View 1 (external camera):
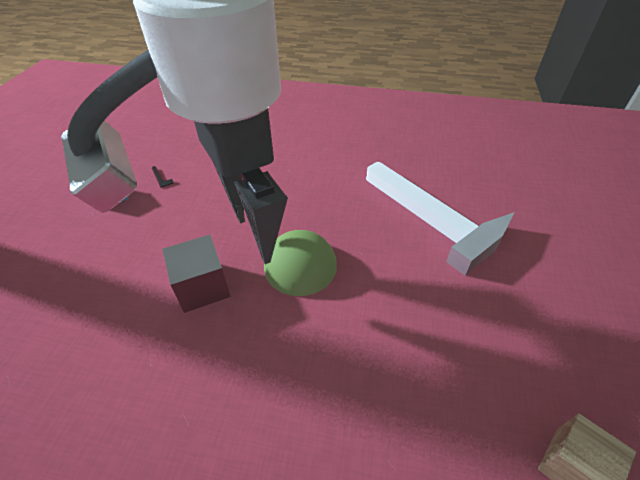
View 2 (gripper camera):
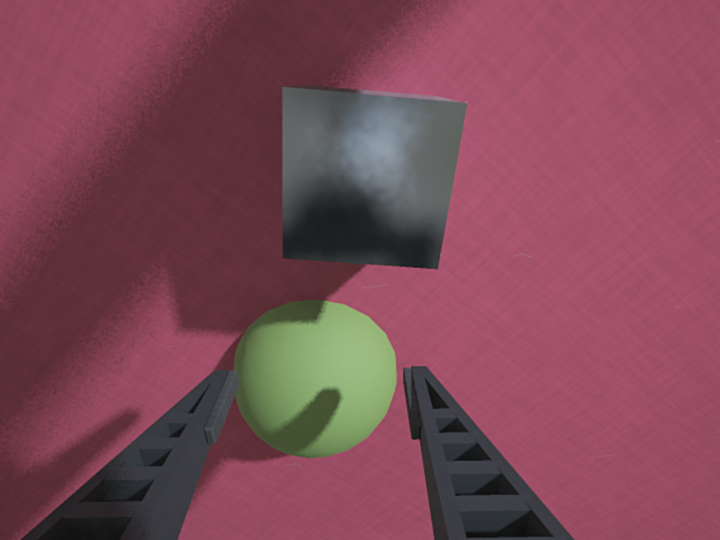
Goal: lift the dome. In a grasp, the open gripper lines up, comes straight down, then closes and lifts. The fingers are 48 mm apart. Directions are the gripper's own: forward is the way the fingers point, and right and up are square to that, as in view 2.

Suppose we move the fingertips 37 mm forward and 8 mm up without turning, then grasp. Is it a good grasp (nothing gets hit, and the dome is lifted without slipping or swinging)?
No
